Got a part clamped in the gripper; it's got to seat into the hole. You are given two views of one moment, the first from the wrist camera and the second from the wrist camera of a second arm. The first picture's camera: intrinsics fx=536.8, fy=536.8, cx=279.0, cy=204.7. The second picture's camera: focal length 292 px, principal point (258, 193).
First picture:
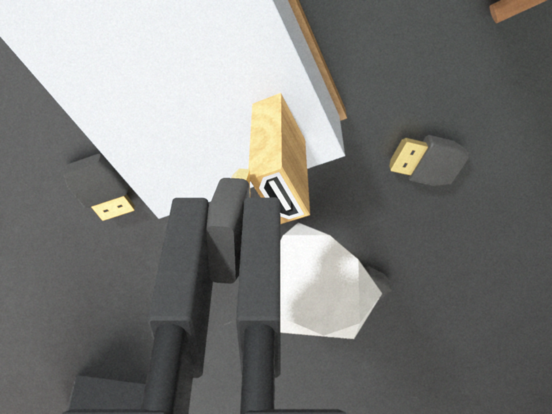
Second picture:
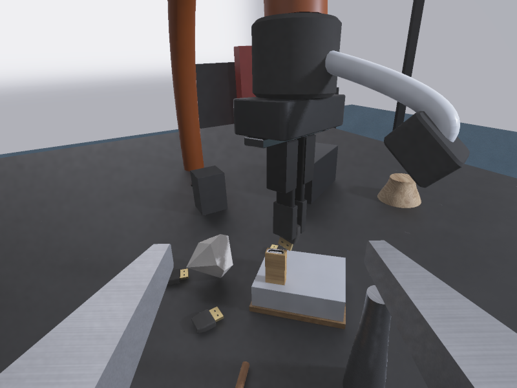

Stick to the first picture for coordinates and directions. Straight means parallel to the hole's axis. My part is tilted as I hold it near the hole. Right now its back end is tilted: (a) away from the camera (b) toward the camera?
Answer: b
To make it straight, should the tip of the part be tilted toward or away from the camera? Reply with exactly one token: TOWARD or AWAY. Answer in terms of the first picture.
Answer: TOWARD
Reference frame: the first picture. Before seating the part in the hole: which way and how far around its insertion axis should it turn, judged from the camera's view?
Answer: counterclockwise 24°
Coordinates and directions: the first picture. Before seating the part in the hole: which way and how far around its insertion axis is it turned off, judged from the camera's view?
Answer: clockwise 24°
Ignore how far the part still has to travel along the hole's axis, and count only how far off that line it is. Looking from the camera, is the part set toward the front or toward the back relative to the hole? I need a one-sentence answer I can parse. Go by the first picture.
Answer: It is set toward the front.
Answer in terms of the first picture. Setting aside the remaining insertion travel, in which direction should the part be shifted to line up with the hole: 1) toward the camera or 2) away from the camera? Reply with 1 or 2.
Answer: 2
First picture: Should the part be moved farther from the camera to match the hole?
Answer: Yes
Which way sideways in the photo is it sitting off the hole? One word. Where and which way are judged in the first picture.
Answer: left
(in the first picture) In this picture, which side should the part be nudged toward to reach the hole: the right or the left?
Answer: It should be nudged toward the right.
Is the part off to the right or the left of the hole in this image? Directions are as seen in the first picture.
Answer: The left
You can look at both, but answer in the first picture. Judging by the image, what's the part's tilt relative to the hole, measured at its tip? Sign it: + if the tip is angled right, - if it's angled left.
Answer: 7°
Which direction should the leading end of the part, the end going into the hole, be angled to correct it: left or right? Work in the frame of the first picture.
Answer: left
